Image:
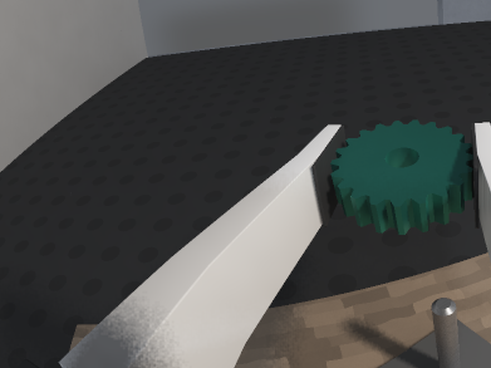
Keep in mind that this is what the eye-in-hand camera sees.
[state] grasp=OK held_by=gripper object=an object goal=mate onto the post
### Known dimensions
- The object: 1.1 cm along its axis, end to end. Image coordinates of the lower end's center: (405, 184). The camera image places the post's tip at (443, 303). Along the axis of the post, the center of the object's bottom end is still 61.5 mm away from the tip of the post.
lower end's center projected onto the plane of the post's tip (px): (421, 305)

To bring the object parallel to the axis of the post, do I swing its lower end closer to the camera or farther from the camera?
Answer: closer
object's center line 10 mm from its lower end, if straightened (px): (402, 158)
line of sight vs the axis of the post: 39°

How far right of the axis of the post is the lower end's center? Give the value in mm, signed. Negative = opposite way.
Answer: -8.8

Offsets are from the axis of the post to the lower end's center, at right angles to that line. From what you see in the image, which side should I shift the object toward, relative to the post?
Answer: The right
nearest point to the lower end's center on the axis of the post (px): (432, 182)
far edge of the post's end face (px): (442, 298)
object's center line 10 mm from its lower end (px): (402, 159)
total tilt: 6°
